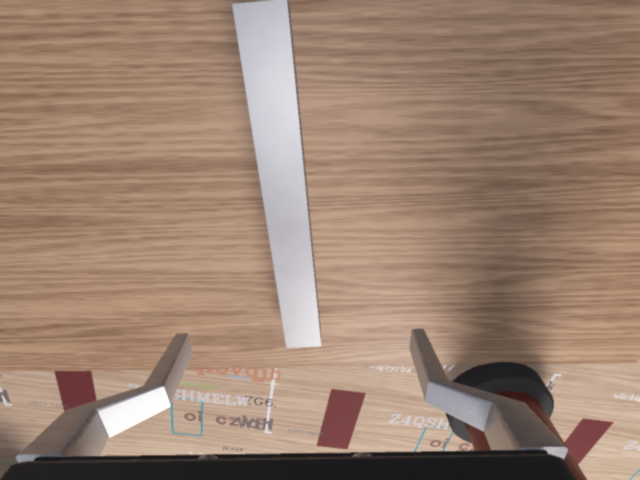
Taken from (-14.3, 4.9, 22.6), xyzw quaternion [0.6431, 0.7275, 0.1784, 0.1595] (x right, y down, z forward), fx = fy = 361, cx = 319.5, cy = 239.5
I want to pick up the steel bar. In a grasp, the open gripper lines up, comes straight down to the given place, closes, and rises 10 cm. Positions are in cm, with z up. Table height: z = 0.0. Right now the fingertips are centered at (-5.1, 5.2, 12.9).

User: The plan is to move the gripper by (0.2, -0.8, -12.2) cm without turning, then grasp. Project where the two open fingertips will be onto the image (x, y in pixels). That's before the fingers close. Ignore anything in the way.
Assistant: (237, 212) and (357, 209)

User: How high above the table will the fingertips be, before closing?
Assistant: 0.6 cm

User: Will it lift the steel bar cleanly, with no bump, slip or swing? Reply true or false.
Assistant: true

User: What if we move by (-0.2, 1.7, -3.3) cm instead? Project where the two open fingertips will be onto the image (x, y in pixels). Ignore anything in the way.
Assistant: (252, 289) and (432, 285)

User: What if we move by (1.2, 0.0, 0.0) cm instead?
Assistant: (191, 366) and (402, 363)

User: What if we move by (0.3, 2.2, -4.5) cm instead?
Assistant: (267, 284) and (433, 281)
